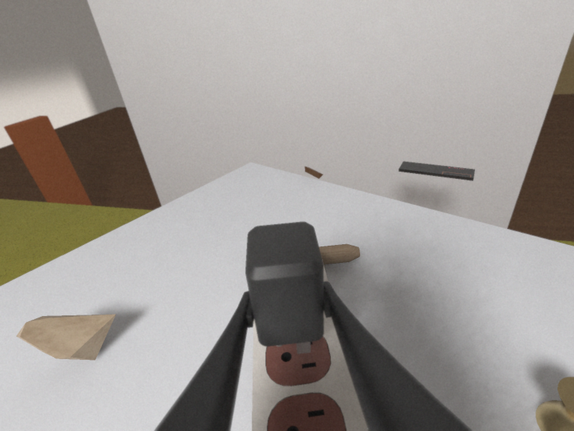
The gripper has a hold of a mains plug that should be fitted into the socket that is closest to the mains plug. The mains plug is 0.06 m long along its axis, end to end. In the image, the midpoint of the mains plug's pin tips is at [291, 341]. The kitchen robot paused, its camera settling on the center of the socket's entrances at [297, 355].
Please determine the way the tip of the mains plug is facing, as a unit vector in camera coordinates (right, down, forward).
[0.06, 0.84, 0.55]
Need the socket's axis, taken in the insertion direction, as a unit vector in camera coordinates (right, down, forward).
[0.09, 0.84, 0.53]
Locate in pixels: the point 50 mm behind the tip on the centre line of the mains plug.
[284, 263]
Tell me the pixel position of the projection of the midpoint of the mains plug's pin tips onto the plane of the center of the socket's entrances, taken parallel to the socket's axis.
[294, 362]
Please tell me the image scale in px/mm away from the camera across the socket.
1.7
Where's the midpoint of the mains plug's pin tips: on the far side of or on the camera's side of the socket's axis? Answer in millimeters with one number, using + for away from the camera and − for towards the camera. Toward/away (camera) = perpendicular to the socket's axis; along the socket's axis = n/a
-3.6
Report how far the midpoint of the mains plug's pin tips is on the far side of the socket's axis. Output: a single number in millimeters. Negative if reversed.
-3.6
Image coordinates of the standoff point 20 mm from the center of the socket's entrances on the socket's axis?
[294, 330]
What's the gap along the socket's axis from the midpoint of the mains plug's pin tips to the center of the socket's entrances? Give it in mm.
16.9 mm
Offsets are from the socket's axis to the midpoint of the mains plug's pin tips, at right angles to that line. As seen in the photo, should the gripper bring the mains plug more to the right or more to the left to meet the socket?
It should bring it more to the right.
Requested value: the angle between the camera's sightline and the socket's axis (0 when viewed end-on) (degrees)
34°
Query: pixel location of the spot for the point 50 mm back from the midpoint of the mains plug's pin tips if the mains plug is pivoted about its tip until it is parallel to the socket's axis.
[280, 262]
